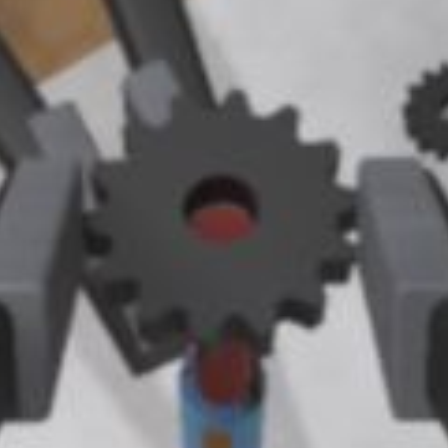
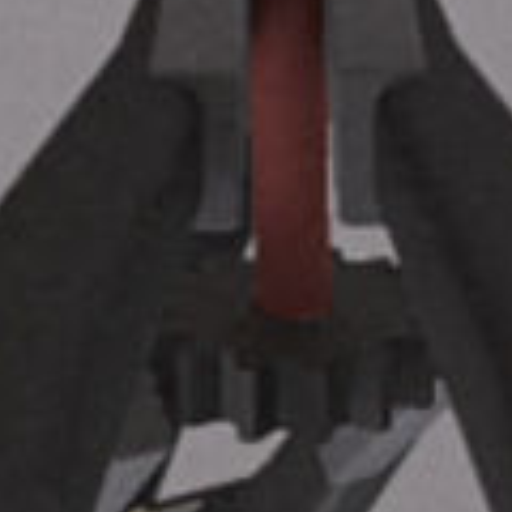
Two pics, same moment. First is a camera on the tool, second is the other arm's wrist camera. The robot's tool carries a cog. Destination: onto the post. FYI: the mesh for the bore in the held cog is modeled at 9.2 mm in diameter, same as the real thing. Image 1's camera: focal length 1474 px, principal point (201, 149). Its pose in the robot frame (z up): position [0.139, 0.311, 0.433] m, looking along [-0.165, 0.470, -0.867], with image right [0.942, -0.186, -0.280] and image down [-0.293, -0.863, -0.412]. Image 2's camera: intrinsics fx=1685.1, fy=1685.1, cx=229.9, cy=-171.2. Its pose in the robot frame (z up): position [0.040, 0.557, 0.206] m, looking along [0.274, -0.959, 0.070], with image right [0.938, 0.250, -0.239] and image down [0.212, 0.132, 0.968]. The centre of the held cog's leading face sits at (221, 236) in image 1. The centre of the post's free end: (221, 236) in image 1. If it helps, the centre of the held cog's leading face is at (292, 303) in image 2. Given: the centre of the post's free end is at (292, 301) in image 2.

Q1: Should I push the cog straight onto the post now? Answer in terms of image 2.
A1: Yes. It's lined up and straight, so slide it straight on.

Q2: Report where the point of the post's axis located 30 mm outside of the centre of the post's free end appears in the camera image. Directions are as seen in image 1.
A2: (221, 117)

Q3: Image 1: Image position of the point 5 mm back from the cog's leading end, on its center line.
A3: (221, 219)

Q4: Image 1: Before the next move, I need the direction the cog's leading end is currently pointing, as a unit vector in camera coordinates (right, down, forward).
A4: [0.01, 0.48, 0.88]

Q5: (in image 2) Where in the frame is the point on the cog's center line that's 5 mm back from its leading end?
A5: (293, 345)

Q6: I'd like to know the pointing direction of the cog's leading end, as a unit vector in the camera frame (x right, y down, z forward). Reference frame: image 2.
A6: [-0.02, -0.99, -0.14]

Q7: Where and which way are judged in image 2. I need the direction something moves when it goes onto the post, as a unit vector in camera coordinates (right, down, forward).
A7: [-0.02, -0.99, -0.14]

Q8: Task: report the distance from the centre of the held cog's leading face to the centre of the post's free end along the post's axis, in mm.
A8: 0.1

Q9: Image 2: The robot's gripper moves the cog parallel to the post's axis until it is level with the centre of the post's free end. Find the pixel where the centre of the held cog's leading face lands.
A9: (292, 301)

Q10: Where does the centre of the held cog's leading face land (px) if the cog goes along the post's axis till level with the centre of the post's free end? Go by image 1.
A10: (221, 237)
